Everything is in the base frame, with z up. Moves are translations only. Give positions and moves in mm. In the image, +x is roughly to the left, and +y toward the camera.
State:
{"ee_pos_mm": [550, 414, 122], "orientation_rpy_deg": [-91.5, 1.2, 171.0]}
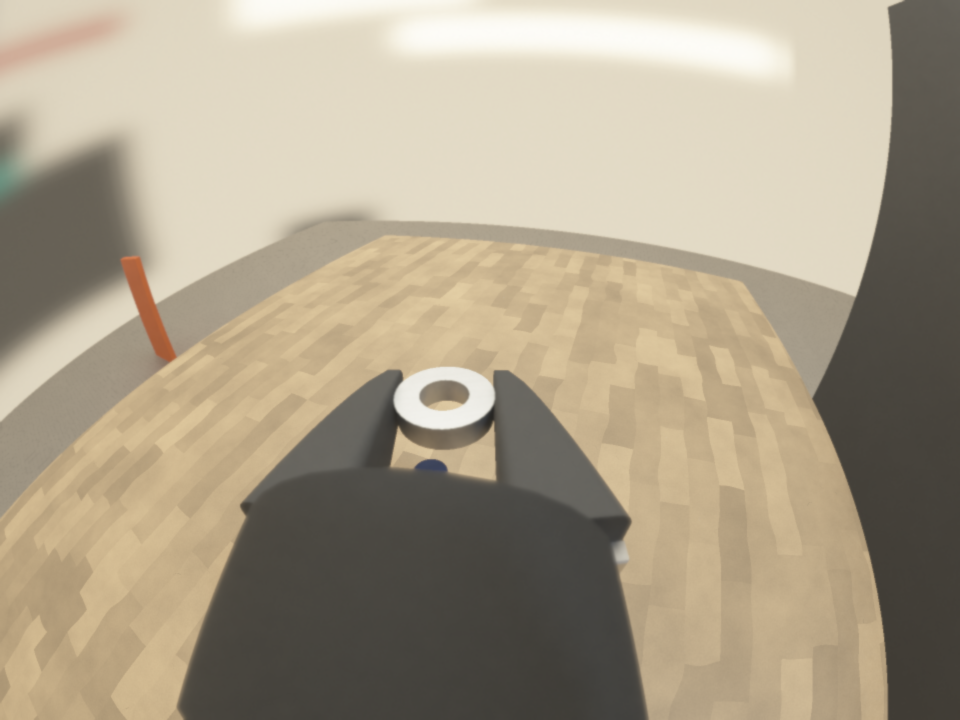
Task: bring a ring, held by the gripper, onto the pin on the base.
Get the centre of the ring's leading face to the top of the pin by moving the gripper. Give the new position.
[558, 419, 99]
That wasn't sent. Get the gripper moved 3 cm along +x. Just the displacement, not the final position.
[30, 0, 0]
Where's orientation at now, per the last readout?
[-91.5, 1.2, 171.0]
